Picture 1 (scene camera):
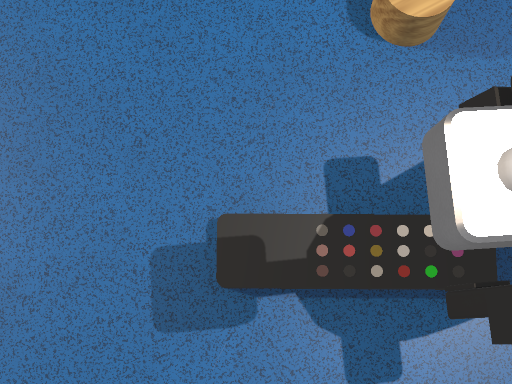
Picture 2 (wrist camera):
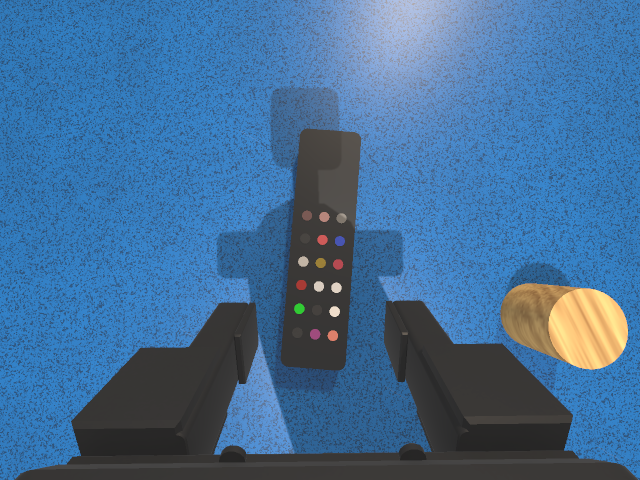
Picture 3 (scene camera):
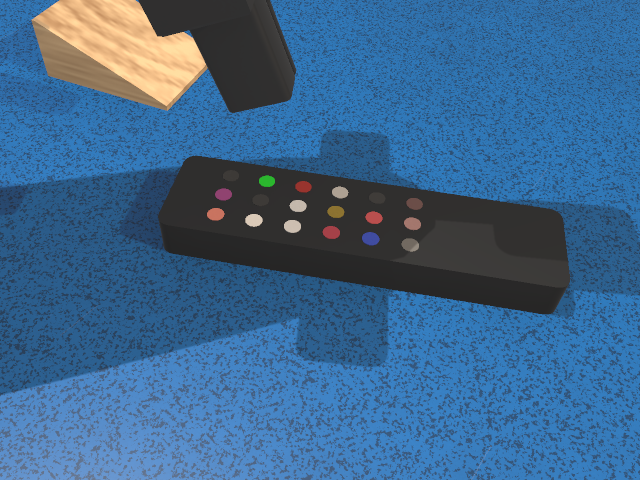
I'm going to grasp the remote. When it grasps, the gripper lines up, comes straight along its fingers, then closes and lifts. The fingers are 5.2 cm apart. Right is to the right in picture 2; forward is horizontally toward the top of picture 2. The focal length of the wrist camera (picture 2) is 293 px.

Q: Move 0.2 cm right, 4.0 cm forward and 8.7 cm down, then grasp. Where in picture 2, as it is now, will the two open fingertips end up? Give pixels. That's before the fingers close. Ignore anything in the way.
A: (287, 242) and (359, 241)

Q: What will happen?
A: It's held firmly, and lifts cleanly.
